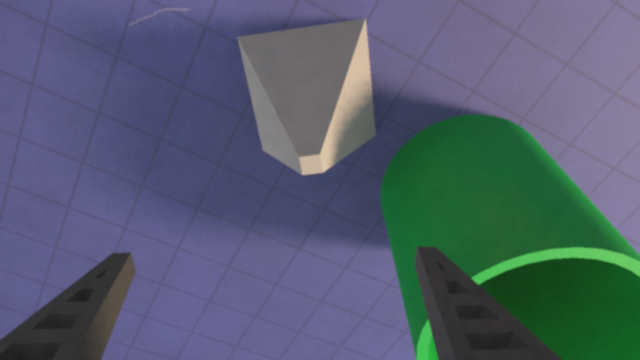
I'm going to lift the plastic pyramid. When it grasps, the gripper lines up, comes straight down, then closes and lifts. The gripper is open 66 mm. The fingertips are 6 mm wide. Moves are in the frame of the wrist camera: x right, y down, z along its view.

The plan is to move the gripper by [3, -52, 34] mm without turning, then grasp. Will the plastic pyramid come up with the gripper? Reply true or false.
false

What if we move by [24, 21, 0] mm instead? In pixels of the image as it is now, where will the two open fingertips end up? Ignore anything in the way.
[236, 354] and [517, 347]

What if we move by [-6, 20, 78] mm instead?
[195, 278] and [362, 275]

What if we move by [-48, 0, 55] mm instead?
[56, 235] and [246, 231]

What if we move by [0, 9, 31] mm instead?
[173, 276] and [395, 271]

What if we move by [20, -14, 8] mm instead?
[227, 200] and [490, 195]

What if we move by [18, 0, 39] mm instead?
[238, 241] and [448, 236]

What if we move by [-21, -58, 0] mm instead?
[45, 12] and [328, 8]
